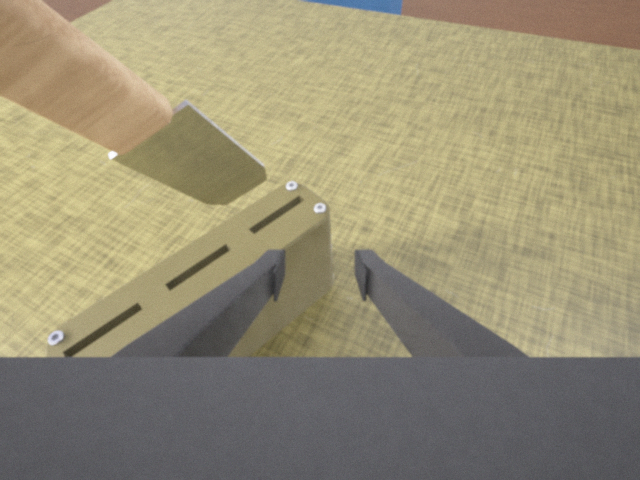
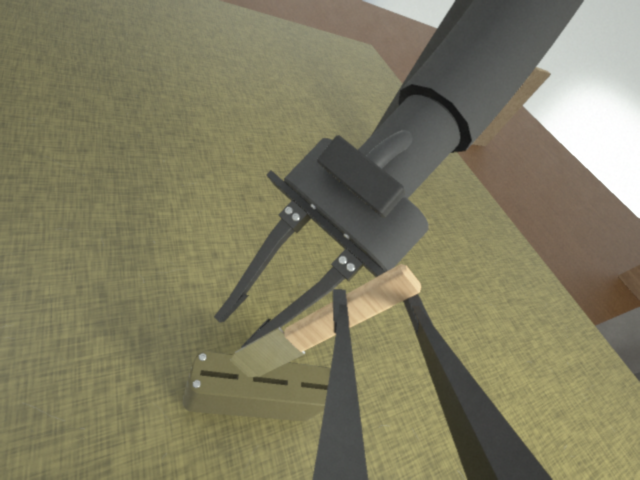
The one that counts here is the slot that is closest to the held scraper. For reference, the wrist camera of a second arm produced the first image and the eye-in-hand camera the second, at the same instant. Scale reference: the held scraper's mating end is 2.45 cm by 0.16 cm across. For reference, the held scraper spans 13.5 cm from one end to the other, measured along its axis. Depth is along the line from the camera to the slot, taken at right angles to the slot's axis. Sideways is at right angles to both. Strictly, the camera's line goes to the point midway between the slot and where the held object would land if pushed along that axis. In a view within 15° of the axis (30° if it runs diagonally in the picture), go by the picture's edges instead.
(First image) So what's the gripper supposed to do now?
Swing the held scraper's tail end 22° to the right and 21° away from the viewer, pivoting on its tip. Twist it 21° anticlockwise, as seen from its tail end. Shift the held scraper 9 mm to the right and 4 mm away from the viewer. Then guide it straight in.
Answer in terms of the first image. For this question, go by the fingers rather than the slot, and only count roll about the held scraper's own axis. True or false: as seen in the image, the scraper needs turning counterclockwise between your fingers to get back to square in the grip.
True
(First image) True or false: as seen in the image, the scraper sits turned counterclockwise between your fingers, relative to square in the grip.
False
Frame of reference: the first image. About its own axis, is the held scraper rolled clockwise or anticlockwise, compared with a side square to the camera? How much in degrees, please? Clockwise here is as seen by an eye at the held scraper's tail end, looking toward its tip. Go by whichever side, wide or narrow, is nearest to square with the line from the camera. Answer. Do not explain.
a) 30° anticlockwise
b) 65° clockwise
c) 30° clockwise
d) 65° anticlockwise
c
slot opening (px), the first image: (277,214)
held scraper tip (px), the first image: (246,191)
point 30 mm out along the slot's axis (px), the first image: (265,157)
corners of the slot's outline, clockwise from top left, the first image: (248,229), (299,195), (304,199), (253,234)
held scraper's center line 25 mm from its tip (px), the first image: (205,166)
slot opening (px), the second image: (219,374)
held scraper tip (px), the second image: (239,368)
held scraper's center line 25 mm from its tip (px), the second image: (265,354)
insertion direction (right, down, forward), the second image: [-0.37, 0.59, 0.72]
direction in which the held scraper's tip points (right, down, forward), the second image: [-0.77, 0.51, 0.40]
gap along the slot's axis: 20 mm
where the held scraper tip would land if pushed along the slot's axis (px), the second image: (234,377)
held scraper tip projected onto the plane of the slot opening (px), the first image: (256,226)
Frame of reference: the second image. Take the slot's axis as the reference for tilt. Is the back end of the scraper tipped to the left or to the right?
right
